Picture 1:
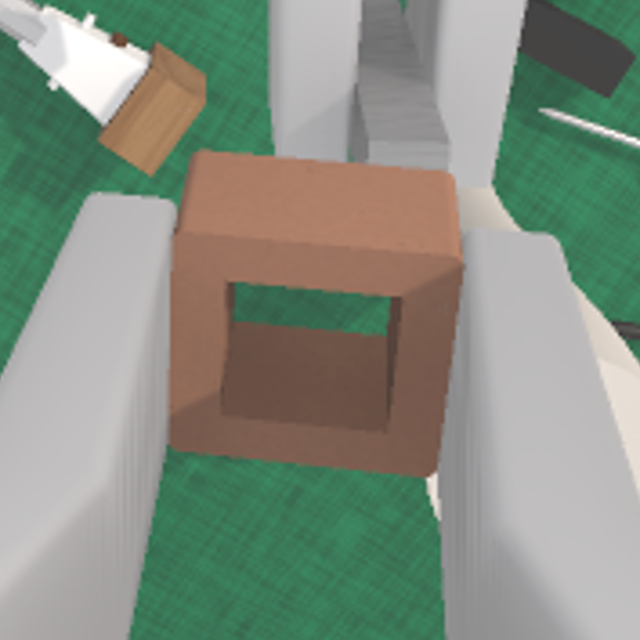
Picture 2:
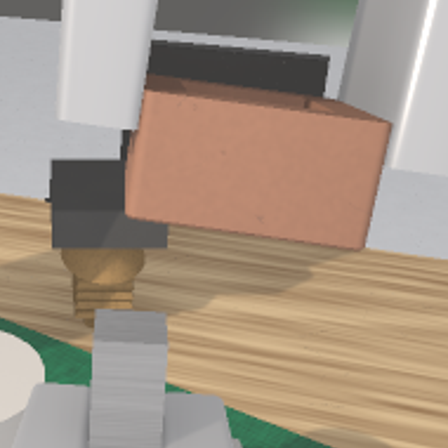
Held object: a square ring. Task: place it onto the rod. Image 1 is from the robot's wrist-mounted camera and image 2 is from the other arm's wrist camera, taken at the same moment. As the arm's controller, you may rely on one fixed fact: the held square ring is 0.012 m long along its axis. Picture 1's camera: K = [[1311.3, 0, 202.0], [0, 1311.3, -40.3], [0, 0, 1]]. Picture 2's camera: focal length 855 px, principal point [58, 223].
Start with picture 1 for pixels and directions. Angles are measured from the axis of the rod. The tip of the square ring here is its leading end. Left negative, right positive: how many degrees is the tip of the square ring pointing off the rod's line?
7°

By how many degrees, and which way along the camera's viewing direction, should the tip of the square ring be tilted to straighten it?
4° away from the camera

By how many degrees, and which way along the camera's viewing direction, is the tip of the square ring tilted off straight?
4° toward the camera

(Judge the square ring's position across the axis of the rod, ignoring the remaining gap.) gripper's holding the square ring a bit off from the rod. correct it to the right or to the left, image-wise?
to the right

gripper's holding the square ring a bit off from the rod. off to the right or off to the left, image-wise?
to the left

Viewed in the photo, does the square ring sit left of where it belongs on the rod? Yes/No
Yes
